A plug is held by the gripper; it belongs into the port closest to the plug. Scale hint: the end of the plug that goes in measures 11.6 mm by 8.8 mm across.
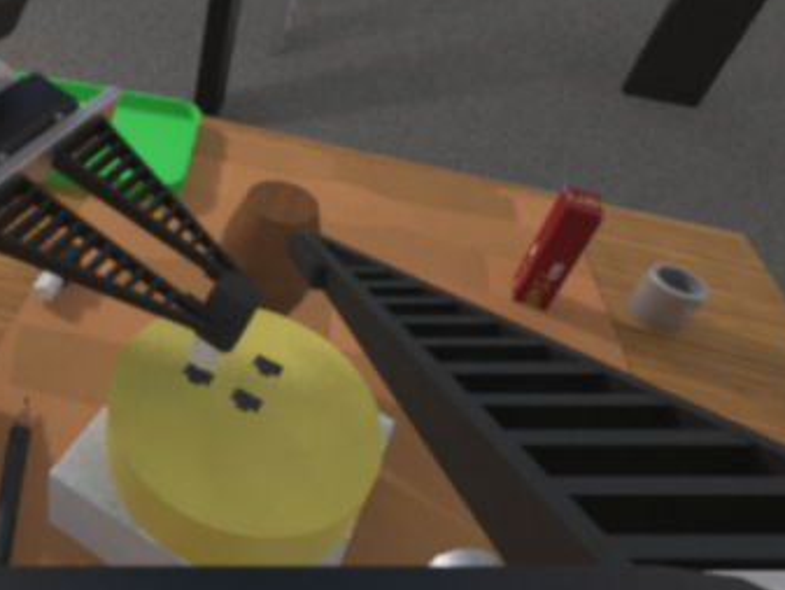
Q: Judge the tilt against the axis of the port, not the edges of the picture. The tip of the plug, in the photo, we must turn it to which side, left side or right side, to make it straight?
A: right

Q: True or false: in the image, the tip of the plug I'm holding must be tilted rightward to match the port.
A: True

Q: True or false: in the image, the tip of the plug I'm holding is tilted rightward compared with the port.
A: False
